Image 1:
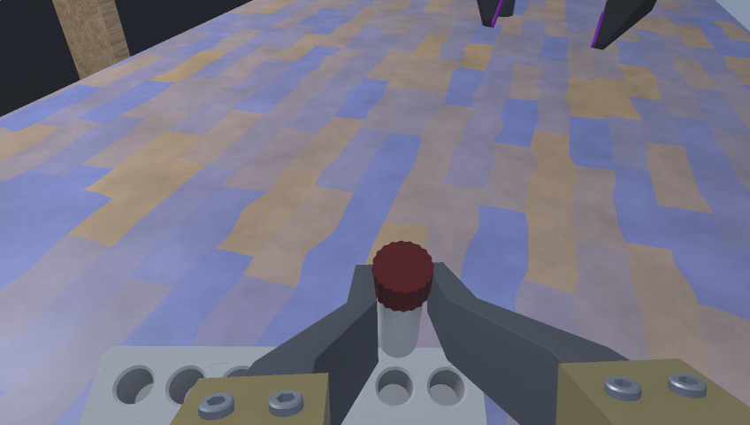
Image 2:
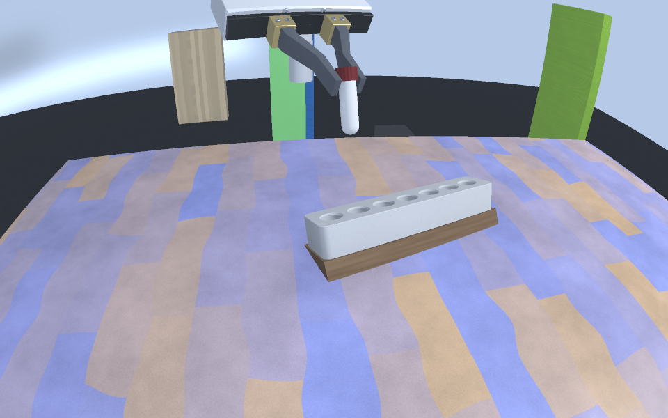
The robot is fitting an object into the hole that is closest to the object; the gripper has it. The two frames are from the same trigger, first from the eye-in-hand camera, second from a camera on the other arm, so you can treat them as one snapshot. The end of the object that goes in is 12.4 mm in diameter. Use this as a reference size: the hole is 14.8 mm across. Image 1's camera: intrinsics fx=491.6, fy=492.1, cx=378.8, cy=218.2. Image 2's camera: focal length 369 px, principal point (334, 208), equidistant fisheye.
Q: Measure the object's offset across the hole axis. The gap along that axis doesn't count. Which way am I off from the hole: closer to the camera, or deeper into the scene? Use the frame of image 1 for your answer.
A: Closer to the camera.

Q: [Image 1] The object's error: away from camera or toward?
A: Toward the camera.

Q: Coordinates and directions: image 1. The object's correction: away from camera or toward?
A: Away from the camera.

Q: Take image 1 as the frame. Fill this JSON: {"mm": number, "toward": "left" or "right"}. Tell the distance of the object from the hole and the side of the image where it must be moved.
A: {"mm": 1.2, "toward": "right"}

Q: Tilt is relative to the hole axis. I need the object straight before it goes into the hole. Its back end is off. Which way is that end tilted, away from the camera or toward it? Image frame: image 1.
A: Away from the camera.

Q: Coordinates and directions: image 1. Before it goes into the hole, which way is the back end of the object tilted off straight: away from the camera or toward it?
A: The back end is tilted 3° away from the camera.

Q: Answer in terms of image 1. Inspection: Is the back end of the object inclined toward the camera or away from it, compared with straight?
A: The back end is inclined 3° away from the camera.
